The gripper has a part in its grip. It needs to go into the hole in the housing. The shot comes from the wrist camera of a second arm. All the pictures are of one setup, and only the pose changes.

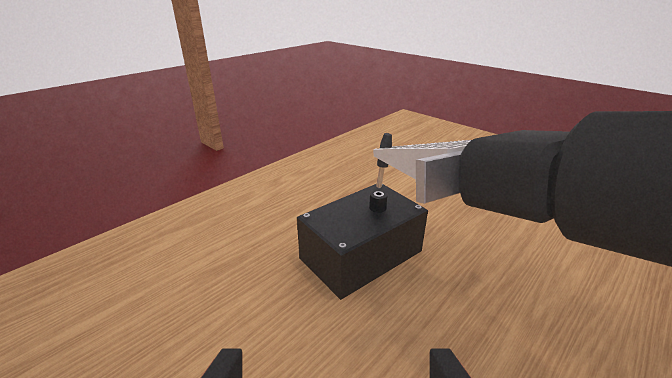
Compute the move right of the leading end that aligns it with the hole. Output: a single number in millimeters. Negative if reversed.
+0.5
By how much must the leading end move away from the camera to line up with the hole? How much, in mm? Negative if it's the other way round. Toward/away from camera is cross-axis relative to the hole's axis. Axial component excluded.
-1.7
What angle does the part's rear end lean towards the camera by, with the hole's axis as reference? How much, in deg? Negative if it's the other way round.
-4

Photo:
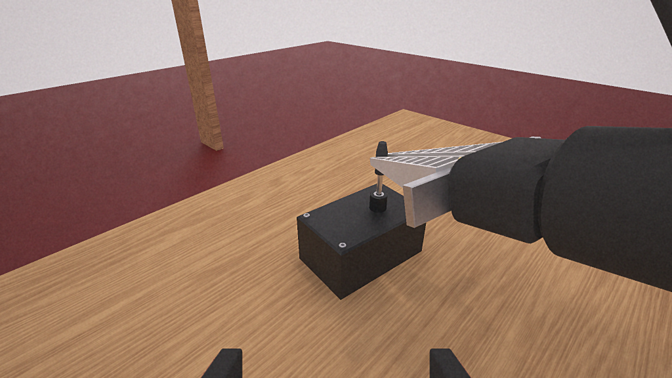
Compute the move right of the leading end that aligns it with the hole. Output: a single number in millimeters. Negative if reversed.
0.0
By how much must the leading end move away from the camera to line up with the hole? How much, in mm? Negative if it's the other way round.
0.0
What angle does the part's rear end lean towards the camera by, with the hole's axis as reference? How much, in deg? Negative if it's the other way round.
0

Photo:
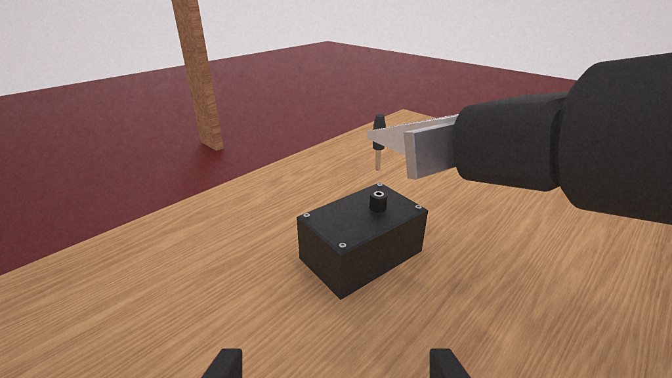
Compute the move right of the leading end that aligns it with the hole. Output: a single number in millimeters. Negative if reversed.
+2.1
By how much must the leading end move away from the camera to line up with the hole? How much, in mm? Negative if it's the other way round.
+1.3
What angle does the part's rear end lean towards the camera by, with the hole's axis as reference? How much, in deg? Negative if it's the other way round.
+4

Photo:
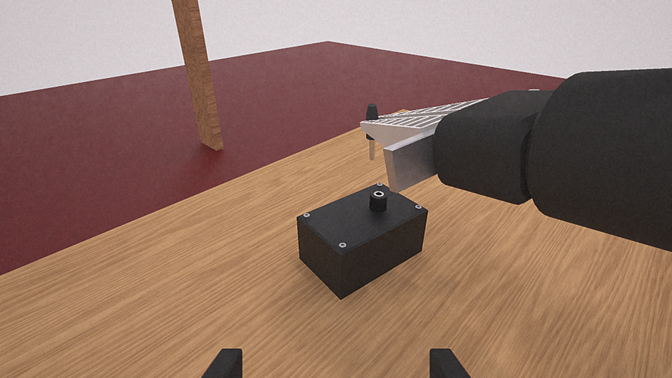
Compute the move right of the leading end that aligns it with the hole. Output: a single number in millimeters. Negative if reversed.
+6.6
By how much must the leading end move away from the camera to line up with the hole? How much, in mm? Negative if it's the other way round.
-3.3
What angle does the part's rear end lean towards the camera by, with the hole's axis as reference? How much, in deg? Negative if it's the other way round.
+5

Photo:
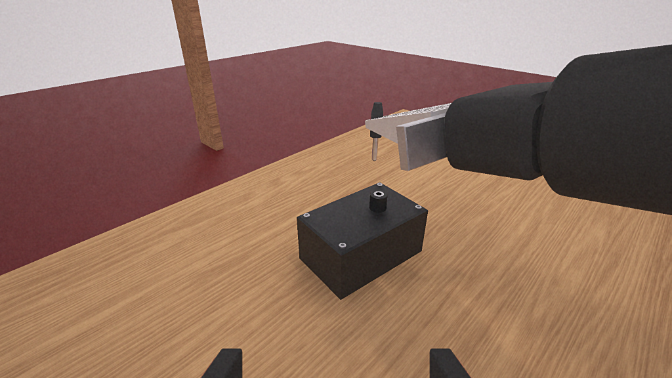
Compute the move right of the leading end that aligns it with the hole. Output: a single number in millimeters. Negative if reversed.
+5.0
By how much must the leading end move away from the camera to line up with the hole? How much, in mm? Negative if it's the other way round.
-4.6
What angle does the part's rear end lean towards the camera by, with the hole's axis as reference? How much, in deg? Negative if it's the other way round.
-6

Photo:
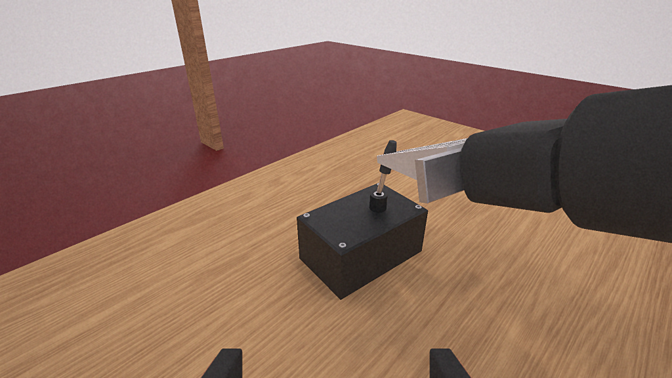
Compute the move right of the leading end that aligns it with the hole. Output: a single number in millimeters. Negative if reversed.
-0.1
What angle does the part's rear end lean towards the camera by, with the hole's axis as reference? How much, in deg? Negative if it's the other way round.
-3

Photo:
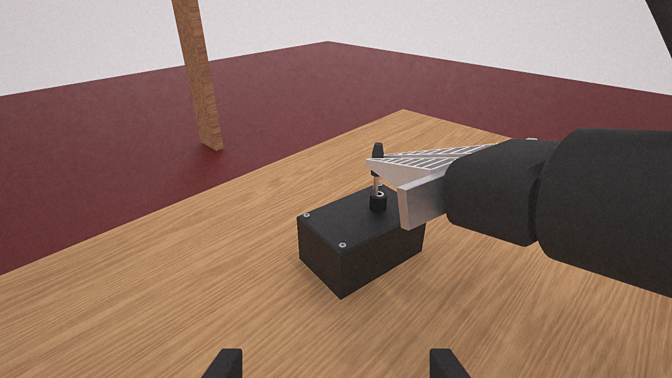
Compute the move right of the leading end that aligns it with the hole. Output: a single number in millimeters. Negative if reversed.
+2.7
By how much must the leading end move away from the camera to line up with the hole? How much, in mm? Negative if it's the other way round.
+2.5
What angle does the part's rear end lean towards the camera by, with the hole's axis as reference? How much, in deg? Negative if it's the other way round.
0

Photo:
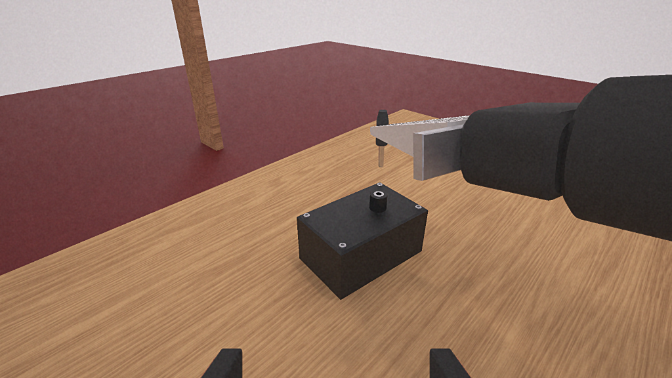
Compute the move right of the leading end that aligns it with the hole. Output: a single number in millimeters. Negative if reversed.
0.0
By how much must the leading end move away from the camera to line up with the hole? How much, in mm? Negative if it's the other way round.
-0.1
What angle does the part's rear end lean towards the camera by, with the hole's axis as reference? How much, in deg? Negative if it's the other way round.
+1
